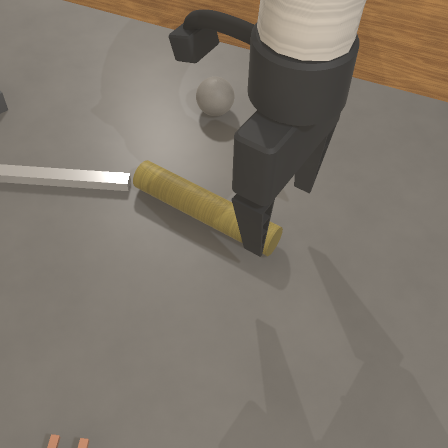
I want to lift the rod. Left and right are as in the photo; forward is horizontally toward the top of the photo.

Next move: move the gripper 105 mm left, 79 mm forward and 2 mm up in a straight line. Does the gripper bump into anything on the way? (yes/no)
no
